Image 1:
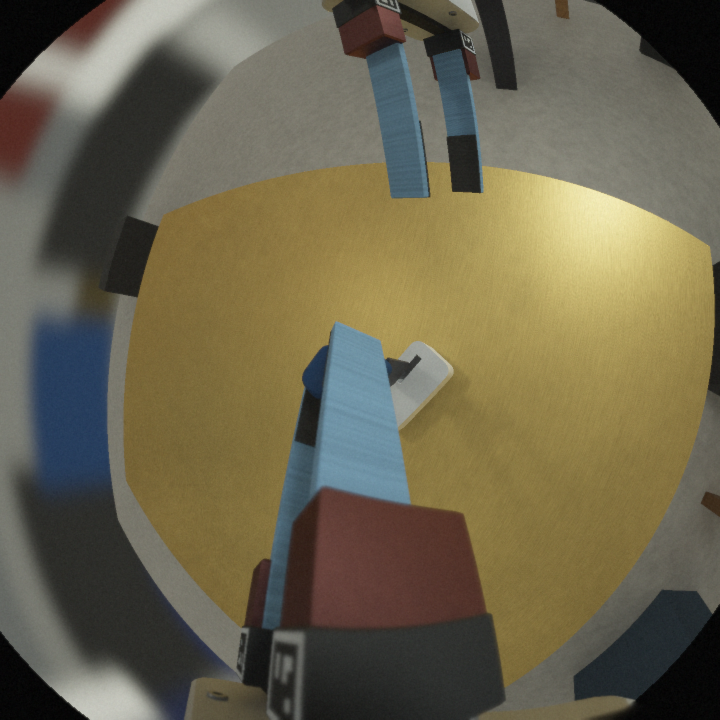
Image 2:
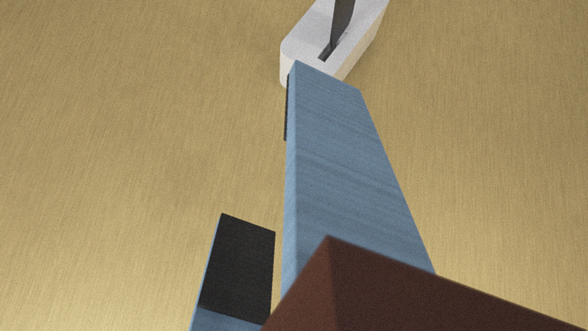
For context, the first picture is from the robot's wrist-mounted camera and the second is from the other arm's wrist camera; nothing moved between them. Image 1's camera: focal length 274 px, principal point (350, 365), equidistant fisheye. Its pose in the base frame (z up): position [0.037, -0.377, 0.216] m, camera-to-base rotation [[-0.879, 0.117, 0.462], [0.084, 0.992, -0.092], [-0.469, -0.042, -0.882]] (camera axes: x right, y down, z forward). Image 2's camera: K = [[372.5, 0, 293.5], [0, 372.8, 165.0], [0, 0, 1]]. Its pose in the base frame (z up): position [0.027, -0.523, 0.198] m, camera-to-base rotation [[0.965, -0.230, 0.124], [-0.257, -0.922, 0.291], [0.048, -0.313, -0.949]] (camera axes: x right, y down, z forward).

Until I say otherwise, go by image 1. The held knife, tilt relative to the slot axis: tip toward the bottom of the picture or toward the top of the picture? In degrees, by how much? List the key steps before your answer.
Tip at (401, 374)
50 mm back along its center line: (382, 373)
If it were straight, that would be at (378, 373)
The difference has a component of 0.0 px toward the bottom of the picture
At about 1.55 px/mm, that's 0.0 / 1.55 = 0.0 mm
Its tail end leans asin(0.0 / 50) = 0° that way
=> 0°
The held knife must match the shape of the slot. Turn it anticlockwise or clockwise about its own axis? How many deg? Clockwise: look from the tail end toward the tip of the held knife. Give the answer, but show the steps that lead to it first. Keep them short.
Across its tip, its midline runs from (393, 384) to (409, 364)
Matched to the slot, that would run from (393, 383) to (410, 365)
So it's rolled about 2° anticlockwise
=> 2° clockwise
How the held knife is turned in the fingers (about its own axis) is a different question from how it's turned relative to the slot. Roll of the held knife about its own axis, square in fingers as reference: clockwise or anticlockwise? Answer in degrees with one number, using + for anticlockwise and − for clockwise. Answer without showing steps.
-3
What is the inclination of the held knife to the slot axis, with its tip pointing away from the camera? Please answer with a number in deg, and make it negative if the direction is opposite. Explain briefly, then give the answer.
If it were straight, the held knife would be seen about 17° from end-on
It's seen about 14° from end-on
Its tail end leans 17 - 14 = 3° nearer to the camera, so its tip points further from the camera
=> 3
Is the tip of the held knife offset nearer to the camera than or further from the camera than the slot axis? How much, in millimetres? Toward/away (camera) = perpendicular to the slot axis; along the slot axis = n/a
4.7 mm further
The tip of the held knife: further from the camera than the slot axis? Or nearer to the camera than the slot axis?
further
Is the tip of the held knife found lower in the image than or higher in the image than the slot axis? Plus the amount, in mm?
4.6 mm lower
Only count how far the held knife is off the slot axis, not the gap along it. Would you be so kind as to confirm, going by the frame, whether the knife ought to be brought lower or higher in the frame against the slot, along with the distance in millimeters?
Higher, 4.6 mm
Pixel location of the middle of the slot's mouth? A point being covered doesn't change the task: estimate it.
(408, 369)
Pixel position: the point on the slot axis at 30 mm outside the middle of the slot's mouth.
(396, 368)
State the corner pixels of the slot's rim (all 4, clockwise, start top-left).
(416, 354), (421, 359), (399, 383), (395, 379)
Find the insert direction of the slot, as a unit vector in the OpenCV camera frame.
[0.47, 0.04, 0.88]
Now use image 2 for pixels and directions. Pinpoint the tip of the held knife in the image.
(339, 36)
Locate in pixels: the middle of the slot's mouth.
(332, 44)
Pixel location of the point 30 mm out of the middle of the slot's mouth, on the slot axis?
(340, 11)
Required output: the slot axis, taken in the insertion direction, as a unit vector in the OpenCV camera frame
[-0.05, 0.31, 0.95]
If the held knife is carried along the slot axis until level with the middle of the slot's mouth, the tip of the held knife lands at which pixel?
(339, 38)
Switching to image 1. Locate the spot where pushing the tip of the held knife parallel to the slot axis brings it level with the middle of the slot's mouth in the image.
(402, 374)
